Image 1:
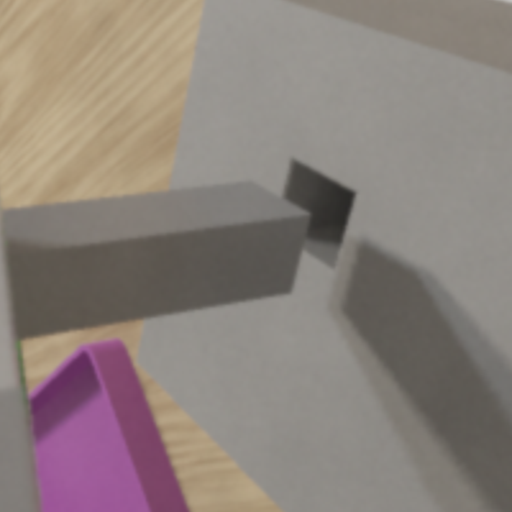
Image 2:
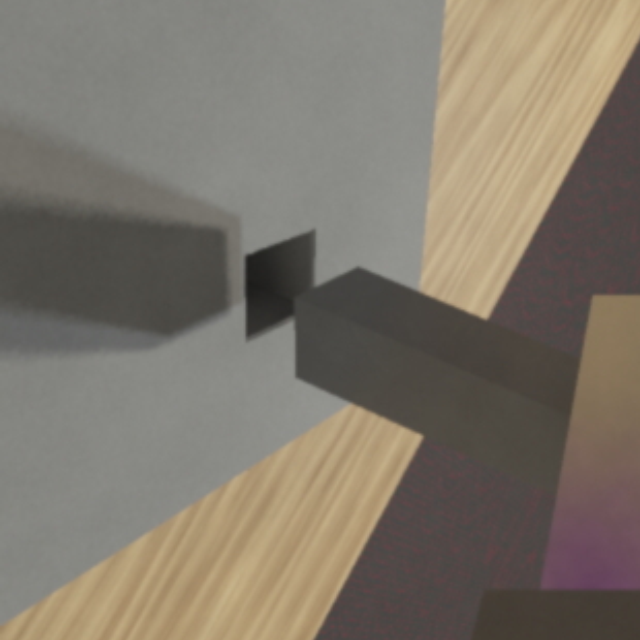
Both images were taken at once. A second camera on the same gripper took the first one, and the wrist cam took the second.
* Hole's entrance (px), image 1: (312, 214)
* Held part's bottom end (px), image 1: (271, 235)
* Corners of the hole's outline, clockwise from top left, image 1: (292, 160), (354, 193), (332, 270), (274, 233)
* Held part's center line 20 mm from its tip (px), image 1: (167, 250)
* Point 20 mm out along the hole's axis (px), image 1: (217, 227)
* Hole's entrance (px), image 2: (281, 284)
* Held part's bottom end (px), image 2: (327, 321)
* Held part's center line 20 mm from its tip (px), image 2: (438, 369)
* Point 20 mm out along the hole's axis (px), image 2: (386, 329)
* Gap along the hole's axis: 12.7 mm
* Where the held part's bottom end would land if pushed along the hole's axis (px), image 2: (260, 292)
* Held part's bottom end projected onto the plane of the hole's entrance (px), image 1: (331, 227)
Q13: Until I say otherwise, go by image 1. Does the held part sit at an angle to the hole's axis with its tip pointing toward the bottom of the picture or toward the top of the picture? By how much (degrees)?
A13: 0°
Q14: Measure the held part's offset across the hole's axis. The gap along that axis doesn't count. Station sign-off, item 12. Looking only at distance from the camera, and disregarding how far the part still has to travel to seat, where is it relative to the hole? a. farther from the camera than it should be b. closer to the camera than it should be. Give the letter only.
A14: b
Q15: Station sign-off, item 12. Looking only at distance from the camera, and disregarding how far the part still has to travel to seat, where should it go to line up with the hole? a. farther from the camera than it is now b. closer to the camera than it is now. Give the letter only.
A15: a
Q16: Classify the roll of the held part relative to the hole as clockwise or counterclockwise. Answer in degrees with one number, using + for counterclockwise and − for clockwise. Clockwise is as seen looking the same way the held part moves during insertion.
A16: 1
